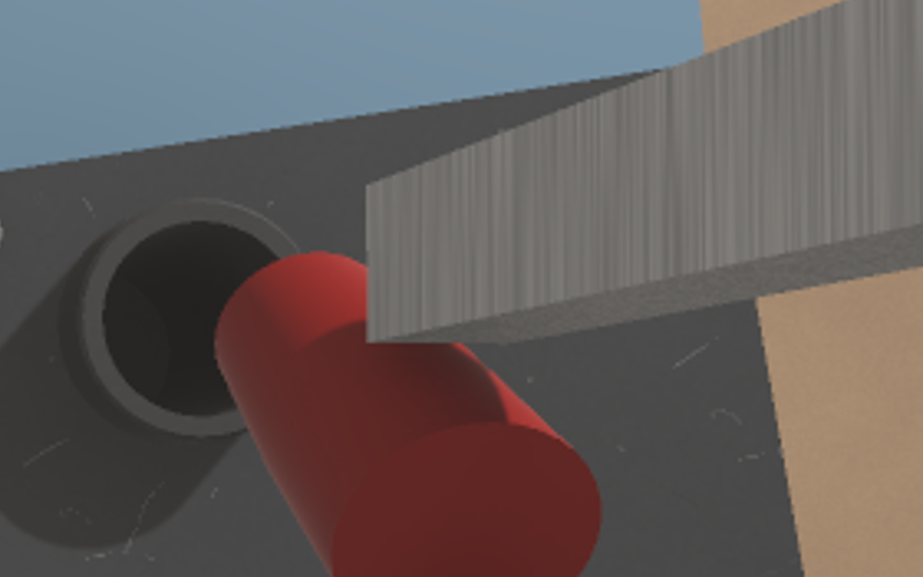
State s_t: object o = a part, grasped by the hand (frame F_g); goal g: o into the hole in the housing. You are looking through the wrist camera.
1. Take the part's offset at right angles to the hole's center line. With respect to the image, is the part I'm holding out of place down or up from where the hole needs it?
down

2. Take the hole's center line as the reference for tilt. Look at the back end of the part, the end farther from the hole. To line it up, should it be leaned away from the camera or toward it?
Away

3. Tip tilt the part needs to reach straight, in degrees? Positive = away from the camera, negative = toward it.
-10°

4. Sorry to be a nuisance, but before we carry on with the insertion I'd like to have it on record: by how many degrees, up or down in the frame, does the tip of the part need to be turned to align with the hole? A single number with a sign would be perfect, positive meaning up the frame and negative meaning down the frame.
-28°

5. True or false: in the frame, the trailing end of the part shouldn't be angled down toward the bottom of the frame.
True

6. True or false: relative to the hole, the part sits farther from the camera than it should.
True

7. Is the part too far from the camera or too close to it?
Too far from the camera, by 3.0 mm.

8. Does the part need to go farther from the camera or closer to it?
Closer to the camera, by 3.0 mm.
